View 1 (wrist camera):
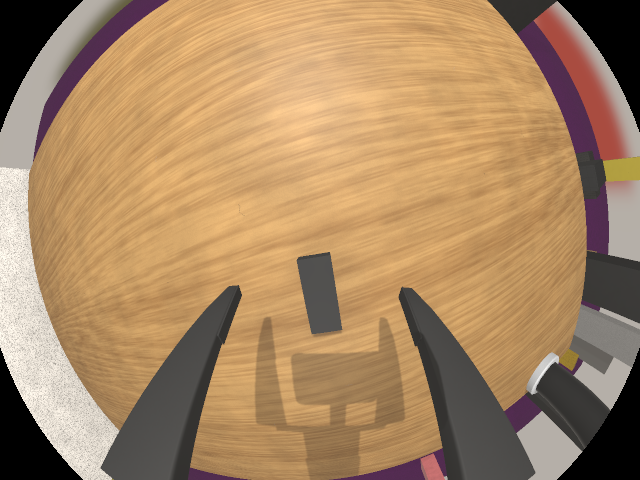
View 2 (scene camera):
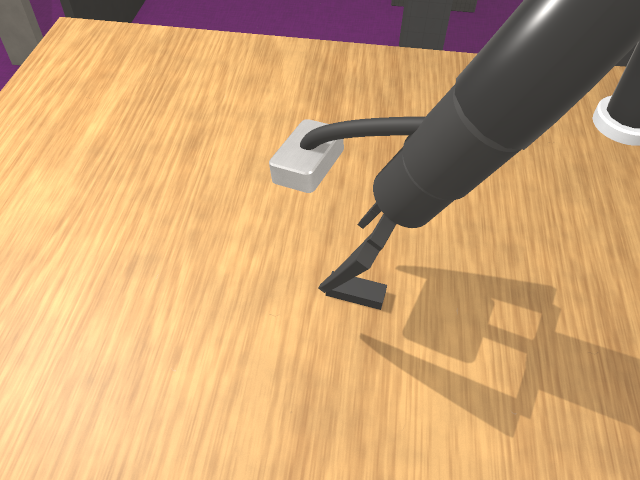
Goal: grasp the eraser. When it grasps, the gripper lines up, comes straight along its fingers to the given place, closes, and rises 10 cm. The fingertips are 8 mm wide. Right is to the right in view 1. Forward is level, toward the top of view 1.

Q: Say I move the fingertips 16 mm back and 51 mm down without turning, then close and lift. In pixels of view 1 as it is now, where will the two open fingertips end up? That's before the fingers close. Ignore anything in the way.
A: (265, 287) and (375, 288)

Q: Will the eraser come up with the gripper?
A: Yes.

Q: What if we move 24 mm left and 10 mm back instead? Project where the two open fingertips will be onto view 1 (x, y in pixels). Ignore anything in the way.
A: (205, 302) and (355, 310)

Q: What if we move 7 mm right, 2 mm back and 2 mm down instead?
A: (254, 292) and (409, 292)

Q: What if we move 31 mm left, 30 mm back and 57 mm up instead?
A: (146, 385) and (353, 424)

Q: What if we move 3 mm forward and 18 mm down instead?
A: (250, 275) and (389, 277)
